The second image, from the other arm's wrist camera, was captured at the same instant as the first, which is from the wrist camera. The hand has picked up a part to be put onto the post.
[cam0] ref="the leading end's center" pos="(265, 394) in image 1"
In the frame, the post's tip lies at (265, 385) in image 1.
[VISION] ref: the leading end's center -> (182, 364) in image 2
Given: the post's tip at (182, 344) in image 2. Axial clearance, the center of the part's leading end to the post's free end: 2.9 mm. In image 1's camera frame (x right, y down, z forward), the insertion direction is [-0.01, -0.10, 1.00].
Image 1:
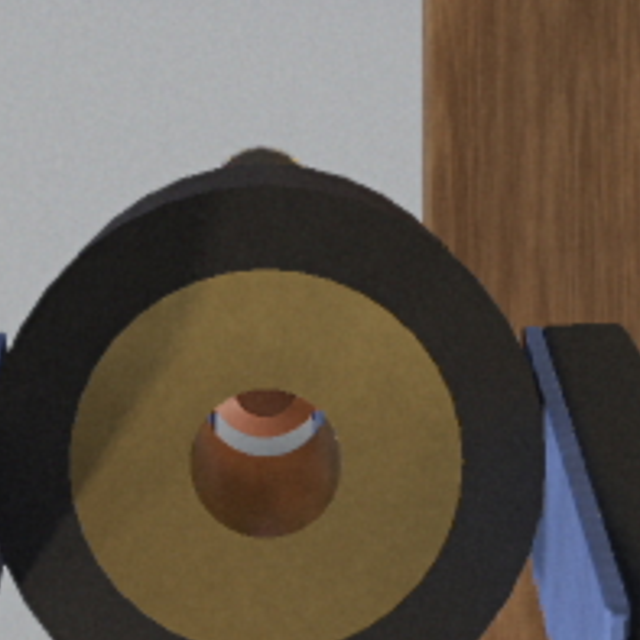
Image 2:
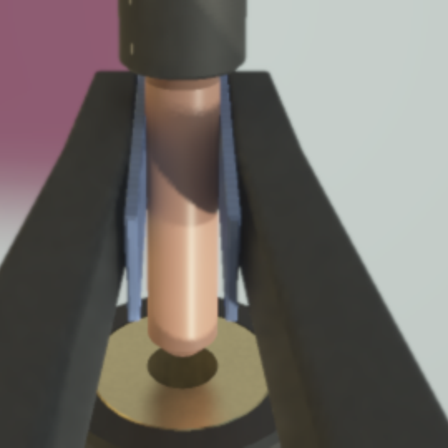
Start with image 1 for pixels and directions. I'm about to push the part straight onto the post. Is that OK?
Yes. It's lined up and straight, so guide it straight on.
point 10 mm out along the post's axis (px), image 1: (265, 416)
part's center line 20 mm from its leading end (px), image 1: (265, 457)
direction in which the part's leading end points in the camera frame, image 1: [-0.01, -0.08, 1.00]
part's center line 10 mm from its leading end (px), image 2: (182, 431)
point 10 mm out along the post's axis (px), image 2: (182, 413)
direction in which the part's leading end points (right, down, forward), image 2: [0.00, -0.97, -0.26]
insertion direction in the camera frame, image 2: [0.00, -0.97, -0.24]
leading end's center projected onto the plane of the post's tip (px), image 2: (182, 344)
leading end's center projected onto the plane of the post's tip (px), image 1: (265, 385)
